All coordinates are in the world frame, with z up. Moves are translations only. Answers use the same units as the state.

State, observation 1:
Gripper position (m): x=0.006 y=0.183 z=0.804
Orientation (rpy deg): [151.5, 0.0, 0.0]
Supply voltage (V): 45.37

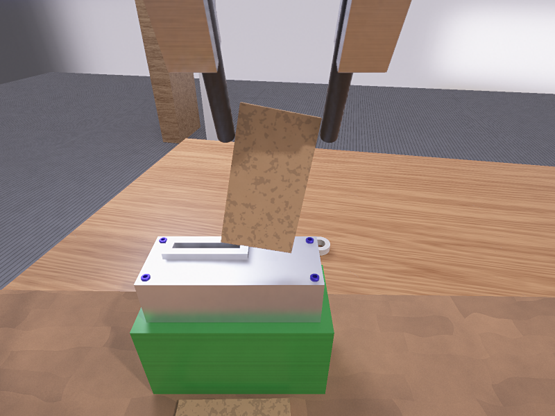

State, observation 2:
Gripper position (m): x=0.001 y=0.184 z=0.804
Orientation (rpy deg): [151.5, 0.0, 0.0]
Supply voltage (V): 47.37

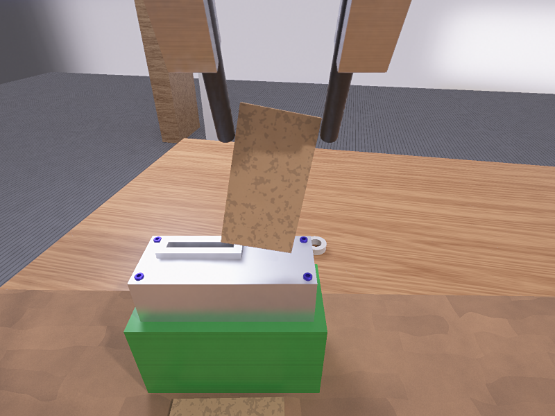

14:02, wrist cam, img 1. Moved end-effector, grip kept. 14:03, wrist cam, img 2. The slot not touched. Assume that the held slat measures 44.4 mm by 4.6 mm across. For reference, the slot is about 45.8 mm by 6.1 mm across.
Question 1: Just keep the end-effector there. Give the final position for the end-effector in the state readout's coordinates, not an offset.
x=0.001 y=0.184 z=0.804
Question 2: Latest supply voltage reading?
47.37 V
